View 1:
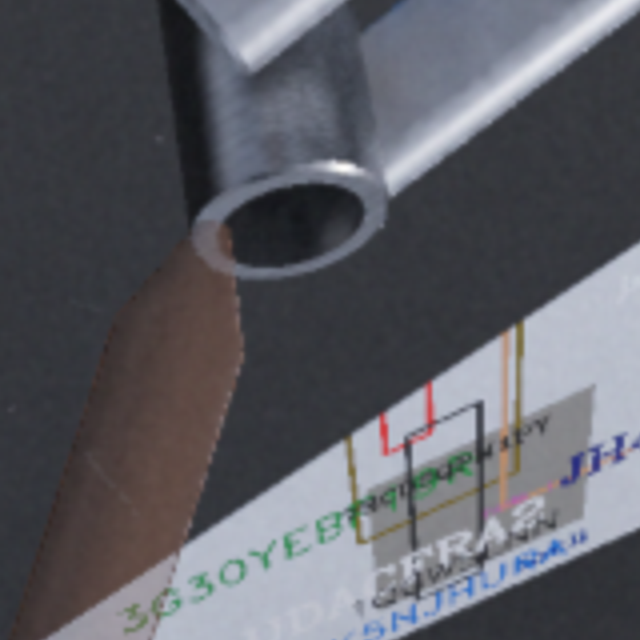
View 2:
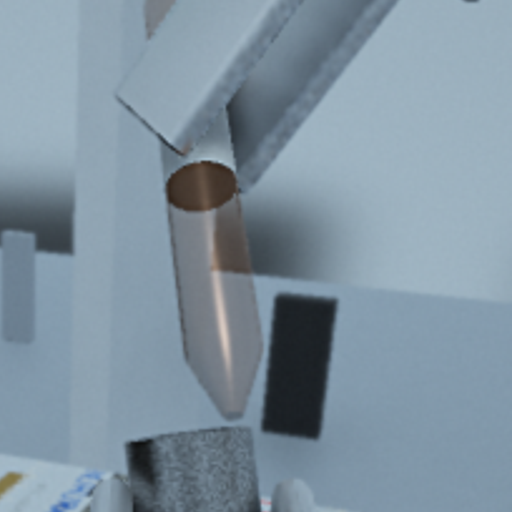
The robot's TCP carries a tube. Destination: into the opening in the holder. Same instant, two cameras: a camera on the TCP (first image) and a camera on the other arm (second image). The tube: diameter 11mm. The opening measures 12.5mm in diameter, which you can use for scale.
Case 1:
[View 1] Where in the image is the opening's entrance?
(289, 227)
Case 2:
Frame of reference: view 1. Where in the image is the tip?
(213, 227)
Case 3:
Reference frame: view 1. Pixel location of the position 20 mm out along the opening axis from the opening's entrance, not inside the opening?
(324, 440)
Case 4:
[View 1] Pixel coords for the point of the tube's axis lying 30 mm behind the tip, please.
(103, 569)
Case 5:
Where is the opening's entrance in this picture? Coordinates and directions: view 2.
(186, 433)
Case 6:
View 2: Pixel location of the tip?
(232, 416)
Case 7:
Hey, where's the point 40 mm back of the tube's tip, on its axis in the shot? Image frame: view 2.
(200, 185)
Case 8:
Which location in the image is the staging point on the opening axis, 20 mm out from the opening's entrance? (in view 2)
(168, 279)
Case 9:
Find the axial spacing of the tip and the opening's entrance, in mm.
1.7 mm
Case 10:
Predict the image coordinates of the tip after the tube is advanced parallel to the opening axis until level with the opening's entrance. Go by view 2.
(234, 428)
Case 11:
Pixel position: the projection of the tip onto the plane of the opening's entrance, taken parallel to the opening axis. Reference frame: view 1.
(211, 210)
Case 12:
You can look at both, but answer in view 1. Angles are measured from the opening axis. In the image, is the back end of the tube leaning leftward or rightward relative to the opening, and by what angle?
Leftward, 25°
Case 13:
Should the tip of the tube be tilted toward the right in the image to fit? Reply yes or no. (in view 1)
no
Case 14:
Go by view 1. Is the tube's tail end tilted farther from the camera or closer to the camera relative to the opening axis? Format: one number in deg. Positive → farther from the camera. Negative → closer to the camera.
+5
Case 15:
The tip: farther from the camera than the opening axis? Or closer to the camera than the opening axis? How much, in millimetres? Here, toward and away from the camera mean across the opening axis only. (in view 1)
Closer, 5.1 mm
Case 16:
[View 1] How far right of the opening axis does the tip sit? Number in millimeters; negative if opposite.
-6.1
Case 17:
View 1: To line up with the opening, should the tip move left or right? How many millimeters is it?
Right, 6.1 mm
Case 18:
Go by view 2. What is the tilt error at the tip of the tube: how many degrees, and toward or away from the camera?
25° toward the camera
